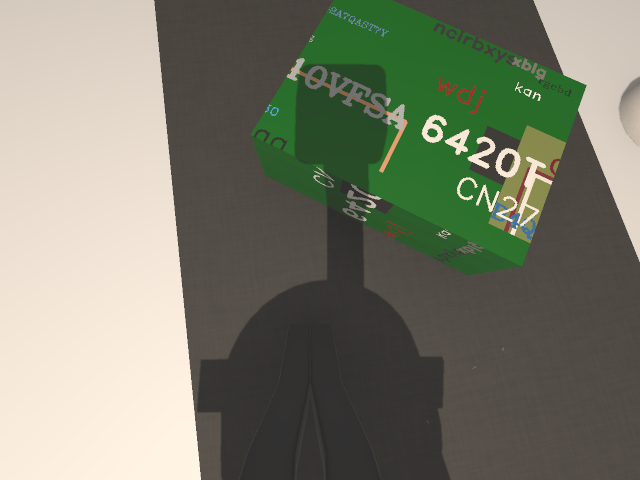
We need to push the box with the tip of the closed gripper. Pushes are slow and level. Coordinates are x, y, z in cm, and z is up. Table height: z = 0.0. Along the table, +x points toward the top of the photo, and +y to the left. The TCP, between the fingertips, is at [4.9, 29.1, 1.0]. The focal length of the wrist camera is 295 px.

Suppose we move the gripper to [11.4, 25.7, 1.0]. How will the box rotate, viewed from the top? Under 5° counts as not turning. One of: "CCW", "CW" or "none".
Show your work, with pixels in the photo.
The push goes from [310, 334] to [381, 192].
In the photo, it goes mostly up.
The center of mass is at [409, 134]. Projected to the push's height, it's at [403, 144].
The push's line passes through the center of mass.
Pushing up, through the center of mass, slides it with almost no turn.
Answer: none
